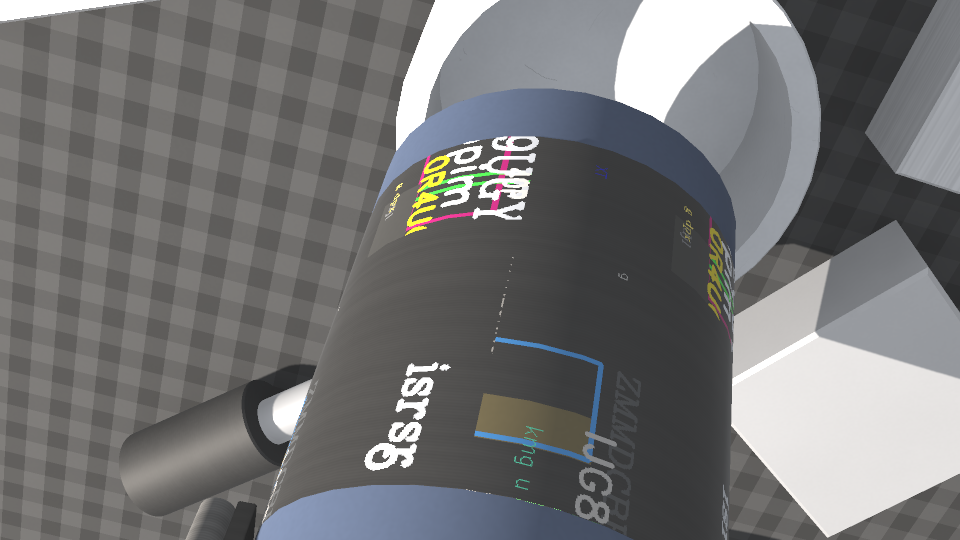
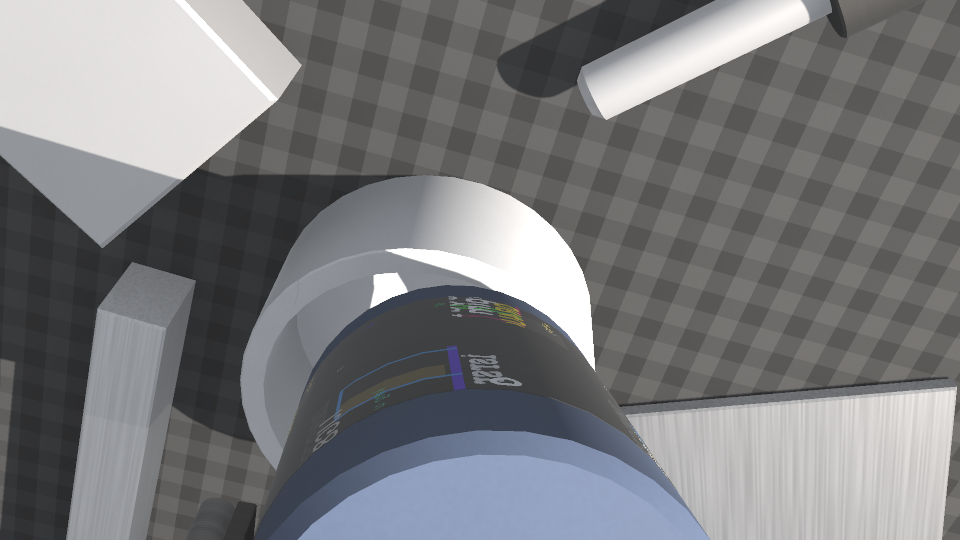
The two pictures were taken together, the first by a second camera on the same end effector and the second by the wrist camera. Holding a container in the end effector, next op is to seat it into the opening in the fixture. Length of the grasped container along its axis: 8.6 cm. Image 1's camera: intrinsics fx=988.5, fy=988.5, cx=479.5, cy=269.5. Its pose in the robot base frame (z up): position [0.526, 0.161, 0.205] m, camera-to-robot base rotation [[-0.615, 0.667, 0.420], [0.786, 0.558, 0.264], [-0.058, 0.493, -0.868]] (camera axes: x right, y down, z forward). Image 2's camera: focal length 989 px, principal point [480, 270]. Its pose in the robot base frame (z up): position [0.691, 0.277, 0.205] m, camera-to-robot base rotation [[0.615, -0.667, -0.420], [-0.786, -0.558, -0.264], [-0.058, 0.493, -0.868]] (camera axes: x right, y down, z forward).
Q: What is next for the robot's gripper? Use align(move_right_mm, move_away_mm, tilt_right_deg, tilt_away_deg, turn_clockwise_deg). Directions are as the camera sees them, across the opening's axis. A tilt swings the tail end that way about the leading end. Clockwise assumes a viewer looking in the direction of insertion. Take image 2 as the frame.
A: align(-7.8, 7.8, -5, 20, 0)
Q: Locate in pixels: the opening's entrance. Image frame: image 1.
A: [605, 149]
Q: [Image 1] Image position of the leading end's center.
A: [556, 220]
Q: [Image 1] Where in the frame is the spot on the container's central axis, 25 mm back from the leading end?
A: [534, 334]
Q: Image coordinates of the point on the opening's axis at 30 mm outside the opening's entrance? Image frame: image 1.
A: [614, 223]
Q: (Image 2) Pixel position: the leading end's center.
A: [451, 432]
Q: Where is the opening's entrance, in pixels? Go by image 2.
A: [417, 406]
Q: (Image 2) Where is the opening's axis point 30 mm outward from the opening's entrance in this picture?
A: [399, 504]
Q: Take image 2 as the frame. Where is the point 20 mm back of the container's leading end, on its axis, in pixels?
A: [457, 470]
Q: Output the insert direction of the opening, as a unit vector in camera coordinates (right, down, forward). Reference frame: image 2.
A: [0.06, -0.49, 0.87]
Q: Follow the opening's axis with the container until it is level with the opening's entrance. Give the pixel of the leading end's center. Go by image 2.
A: [458, 383]
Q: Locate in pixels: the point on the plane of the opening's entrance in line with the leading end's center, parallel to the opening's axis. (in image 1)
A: [555, 180]
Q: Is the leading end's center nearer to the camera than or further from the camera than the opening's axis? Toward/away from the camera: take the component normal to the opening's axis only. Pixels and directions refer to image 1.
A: further
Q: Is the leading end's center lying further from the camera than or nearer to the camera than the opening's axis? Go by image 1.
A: further
